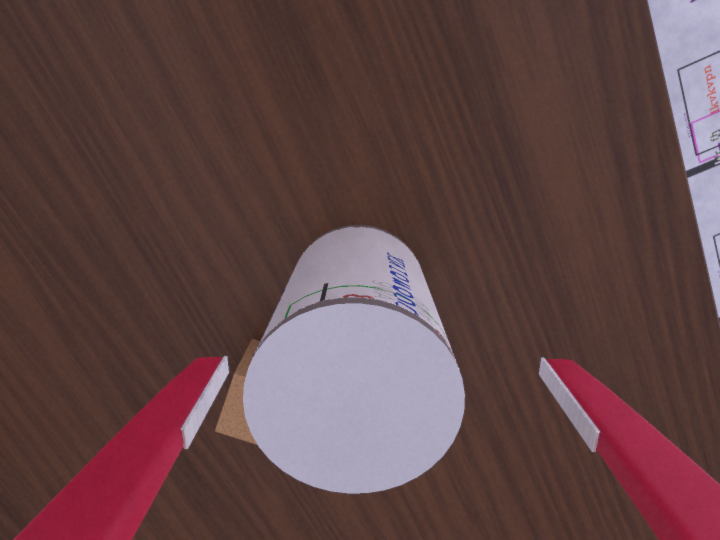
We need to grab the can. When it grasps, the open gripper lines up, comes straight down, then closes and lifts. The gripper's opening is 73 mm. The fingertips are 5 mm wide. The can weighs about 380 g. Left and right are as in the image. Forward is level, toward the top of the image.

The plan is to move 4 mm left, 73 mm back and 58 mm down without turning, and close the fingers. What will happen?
It slips out as the fingers close.
